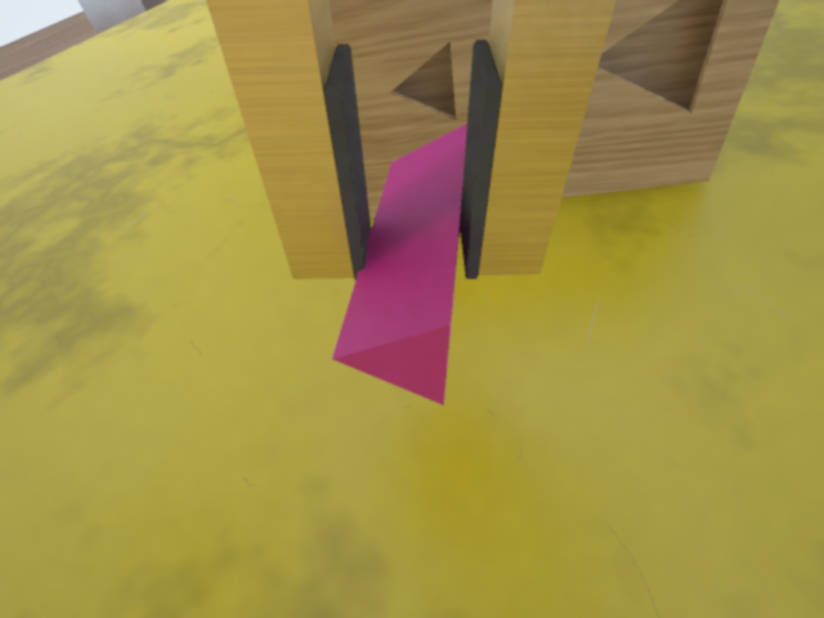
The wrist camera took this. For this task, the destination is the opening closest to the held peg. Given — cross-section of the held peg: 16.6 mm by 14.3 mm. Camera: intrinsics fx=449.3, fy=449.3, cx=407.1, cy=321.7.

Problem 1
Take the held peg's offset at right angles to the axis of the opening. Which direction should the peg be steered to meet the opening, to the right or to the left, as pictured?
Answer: It should be steered to the left.

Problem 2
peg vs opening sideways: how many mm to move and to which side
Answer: 2.0 mm, left

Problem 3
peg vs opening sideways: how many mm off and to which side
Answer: 2.0 mm, right

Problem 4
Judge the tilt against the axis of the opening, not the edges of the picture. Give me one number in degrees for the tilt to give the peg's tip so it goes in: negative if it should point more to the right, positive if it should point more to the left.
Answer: +5.1°

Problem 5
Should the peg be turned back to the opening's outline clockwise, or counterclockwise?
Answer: counterclockwise

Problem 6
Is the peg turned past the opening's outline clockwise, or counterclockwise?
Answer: clockwise

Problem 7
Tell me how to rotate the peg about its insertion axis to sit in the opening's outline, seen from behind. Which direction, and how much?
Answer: Counterclockwise, 7.6 degrees
